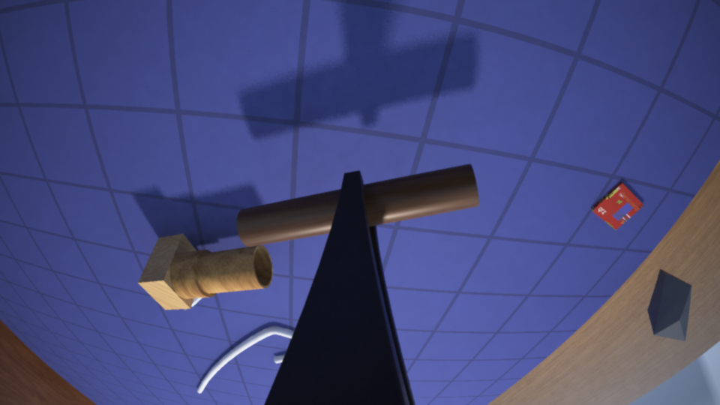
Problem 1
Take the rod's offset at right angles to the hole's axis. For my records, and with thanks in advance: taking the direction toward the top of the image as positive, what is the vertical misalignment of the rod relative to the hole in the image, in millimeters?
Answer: +19 mm

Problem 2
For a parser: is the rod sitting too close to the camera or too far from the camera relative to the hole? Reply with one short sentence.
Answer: It is too close to the camera.

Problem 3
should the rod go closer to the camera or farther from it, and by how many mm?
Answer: farther from the camera, 35 mm
